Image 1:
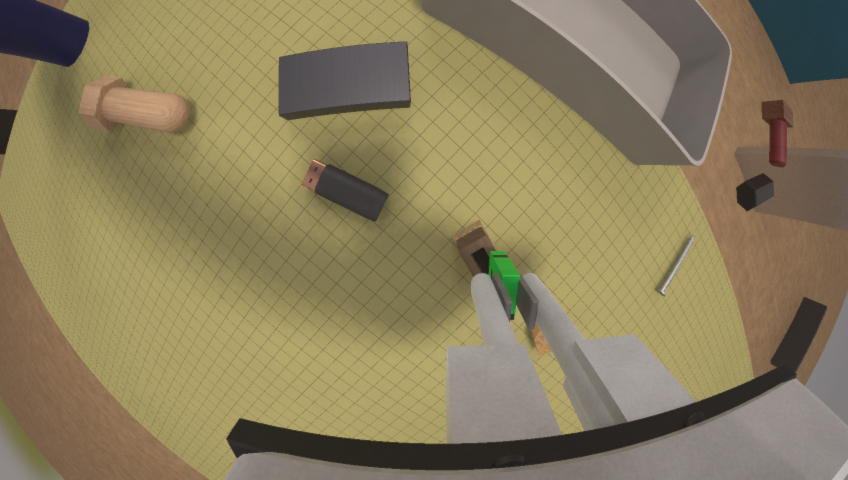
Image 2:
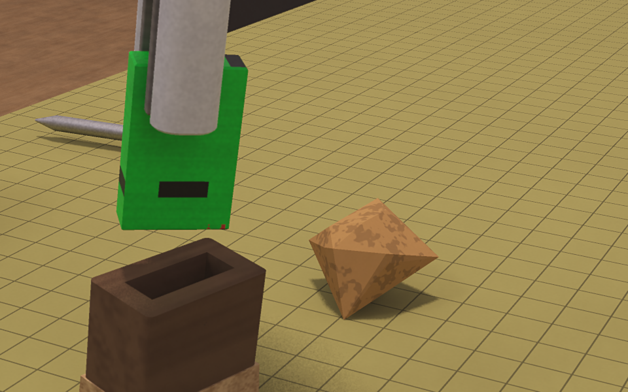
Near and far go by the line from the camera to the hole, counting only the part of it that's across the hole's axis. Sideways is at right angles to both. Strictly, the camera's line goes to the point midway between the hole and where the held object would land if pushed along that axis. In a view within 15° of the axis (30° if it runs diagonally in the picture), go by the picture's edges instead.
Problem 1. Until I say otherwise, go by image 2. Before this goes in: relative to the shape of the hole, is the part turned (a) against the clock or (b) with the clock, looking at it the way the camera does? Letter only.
b
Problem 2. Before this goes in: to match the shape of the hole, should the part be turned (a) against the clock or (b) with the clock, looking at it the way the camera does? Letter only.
a
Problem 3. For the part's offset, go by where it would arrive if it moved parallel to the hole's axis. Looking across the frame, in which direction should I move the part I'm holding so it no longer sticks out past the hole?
To the right.
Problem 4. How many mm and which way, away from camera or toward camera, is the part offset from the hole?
2.5 mm away from the camera.
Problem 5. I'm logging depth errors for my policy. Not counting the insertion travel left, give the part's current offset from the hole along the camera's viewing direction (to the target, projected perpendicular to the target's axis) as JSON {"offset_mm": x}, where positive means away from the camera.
{"offset_mm": 2.5}
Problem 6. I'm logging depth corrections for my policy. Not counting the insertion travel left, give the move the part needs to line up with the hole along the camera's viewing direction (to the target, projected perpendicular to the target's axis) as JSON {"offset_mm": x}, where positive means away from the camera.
{"offset_mm": -2.5}
